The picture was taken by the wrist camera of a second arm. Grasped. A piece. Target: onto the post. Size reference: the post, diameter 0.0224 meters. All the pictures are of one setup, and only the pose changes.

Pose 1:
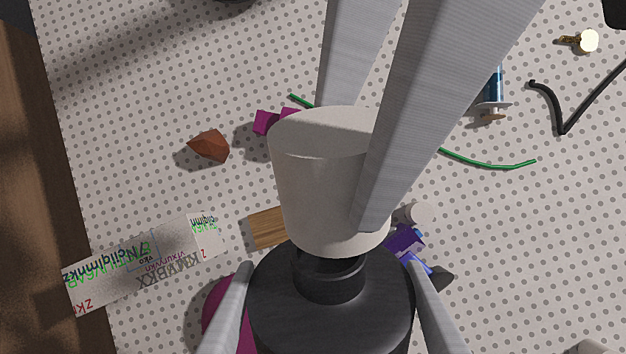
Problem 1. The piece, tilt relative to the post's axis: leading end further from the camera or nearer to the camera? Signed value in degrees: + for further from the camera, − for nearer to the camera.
+5
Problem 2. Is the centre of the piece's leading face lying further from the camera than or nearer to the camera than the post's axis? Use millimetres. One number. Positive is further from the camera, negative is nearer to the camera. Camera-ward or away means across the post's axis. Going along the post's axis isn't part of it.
-1
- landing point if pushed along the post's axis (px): (337, 251)
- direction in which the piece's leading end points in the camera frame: [0.10, 0.84, 0.54]

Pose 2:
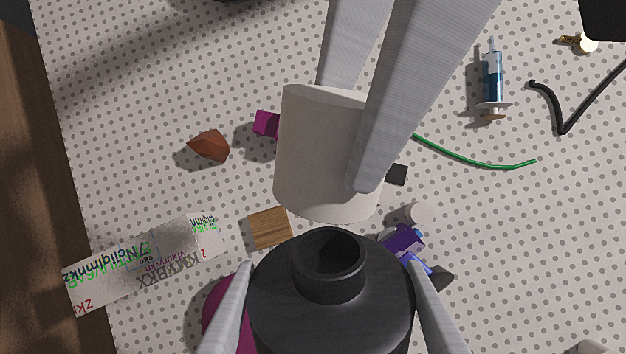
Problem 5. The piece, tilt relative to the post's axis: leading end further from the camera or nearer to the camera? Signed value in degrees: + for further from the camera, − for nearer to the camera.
-3
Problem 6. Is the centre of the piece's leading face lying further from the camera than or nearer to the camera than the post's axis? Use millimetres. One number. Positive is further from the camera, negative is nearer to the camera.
+2
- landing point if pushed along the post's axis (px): (326, 244)
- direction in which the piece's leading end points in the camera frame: [-0.15, 0.90, 0.42]

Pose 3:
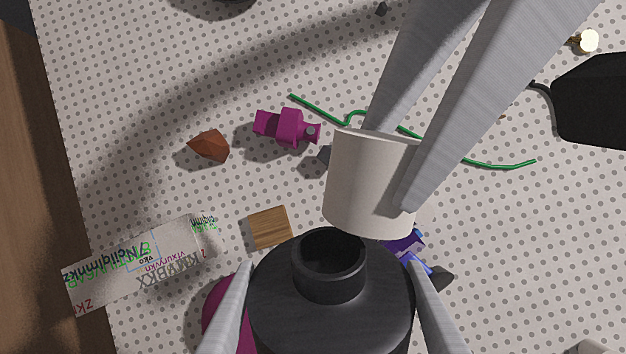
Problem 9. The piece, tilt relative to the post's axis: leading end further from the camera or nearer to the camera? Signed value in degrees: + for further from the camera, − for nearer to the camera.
-13
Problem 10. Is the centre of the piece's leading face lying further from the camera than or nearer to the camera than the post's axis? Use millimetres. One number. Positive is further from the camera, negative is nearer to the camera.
+10
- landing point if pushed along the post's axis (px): (364, 228)
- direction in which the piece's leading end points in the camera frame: [-0.14, 0.95, 0.26]

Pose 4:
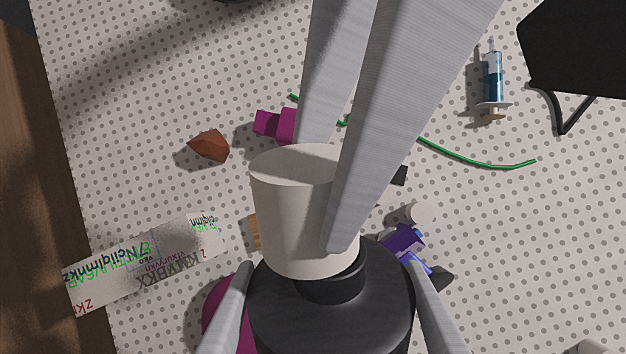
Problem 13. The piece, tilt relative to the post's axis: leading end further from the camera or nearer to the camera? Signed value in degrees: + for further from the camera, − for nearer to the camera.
-3
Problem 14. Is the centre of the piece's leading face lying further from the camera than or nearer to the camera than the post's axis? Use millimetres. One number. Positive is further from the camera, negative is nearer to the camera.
0
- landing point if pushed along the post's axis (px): (311, 249)
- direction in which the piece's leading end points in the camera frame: [0.05, 0.90, 0.42]

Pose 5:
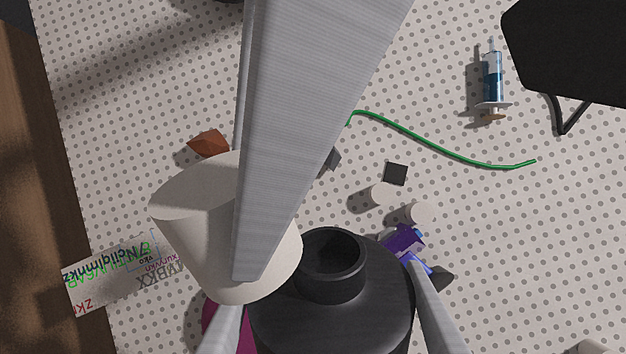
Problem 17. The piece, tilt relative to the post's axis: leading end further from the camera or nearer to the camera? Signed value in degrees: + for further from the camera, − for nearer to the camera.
+1
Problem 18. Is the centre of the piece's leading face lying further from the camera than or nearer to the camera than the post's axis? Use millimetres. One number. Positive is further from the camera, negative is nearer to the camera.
-3
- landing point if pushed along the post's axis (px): (255, 267)
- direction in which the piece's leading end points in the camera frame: [0.26, 0.83, 0.49]

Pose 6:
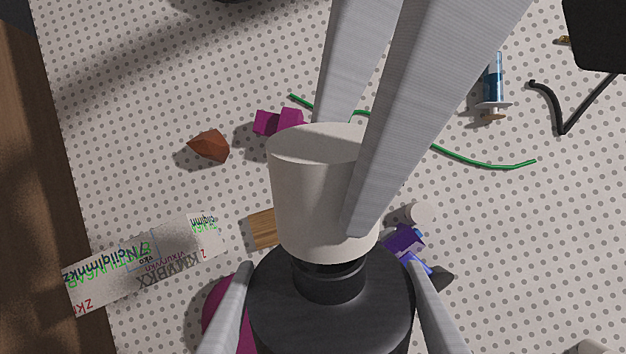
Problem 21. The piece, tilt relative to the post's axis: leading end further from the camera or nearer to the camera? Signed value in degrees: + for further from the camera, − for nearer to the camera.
0
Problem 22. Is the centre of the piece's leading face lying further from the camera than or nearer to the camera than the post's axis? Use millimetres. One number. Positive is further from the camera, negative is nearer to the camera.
0
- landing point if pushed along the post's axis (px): (328, 249)
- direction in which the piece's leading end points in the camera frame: [0.05, 0.88, 0.46]

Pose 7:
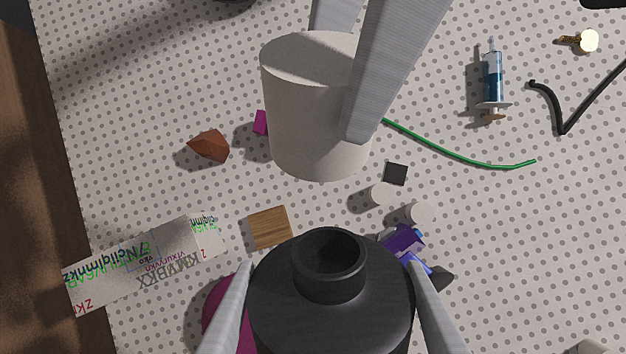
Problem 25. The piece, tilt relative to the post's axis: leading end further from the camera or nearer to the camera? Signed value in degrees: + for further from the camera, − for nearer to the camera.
+19
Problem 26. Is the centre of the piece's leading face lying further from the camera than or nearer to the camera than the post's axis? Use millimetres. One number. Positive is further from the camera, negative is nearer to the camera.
+12
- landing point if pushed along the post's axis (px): (322, 224)
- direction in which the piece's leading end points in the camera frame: [-0.02, 0.68, 0.73]

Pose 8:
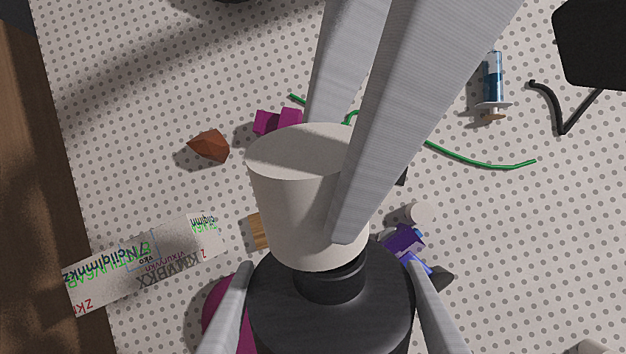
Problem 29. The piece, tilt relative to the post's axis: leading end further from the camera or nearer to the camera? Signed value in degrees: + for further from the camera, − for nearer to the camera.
+5
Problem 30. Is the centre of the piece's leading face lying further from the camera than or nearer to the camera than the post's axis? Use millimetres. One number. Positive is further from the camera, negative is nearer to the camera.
-1
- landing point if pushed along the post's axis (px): (318, 251)
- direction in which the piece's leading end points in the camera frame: [0.11, 0.84, 0.53]
